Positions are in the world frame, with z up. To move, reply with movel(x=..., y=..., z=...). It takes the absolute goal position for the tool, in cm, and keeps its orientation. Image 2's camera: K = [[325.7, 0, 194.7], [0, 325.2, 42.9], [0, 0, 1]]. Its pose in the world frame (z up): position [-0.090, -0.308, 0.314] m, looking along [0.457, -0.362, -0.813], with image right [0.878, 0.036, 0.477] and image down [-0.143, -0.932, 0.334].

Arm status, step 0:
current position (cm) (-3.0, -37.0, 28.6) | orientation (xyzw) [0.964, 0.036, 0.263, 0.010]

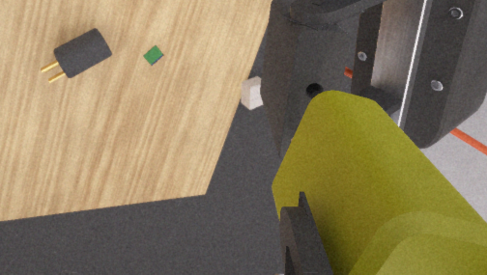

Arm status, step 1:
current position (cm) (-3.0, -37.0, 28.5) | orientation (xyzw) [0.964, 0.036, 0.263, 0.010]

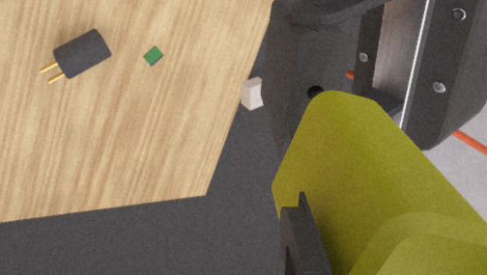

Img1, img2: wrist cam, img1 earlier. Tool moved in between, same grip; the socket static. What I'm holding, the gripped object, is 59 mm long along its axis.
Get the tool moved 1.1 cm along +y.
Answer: movel(x=-3.0, y=-35.9, z=28.5)
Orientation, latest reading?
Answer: [0.964, 0.036, 0.263, 0.010]
